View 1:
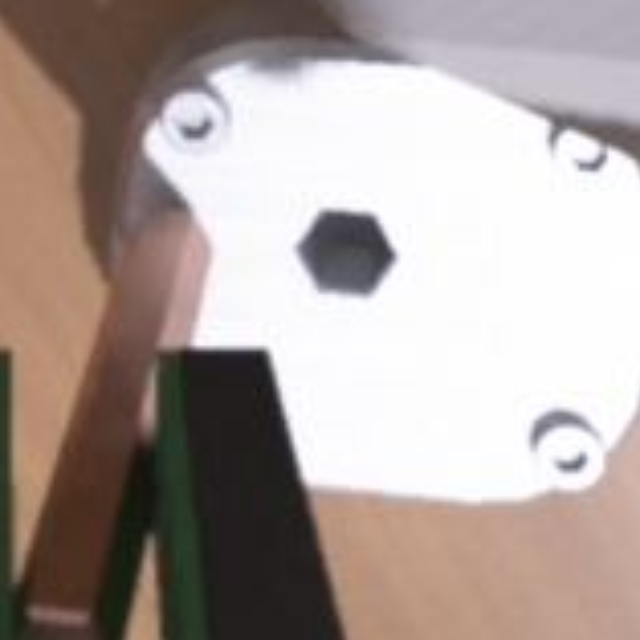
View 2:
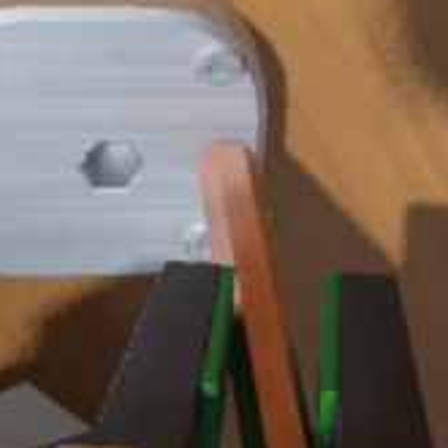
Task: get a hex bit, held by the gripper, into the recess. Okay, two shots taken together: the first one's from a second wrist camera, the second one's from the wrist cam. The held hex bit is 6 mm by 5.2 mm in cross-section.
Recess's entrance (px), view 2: [111, 167]
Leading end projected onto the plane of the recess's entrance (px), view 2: [225, 163]
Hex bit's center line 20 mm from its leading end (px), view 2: [246, 275]

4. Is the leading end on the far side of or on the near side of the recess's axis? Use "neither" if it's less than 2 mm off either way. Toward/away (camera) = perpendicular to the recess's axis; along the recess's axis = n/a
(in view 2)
neither

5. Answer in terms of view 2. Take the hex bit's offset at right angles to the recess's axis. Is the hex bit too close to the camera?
No.
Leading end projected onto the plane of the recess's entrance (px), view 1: [170, 242]

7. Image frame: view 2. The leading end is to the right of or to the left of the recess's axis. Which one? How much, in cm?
Right, 1.15 cm
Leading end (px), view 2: [225, 163]
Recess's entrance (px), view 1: [346, 253]
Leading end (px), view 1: [170, 243]

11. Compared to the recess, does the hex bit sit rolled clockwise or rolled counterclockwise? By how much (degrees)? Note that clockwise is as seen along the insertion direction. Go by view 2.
0 degrees
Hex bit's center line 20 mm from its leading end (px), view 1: [132, 382]
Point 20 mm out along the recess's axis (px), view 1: [331, 395]

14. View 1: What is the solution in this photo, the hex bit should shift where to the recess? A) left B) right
B

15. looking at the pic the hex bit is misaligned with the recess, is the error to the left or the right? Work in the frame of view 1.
to the left
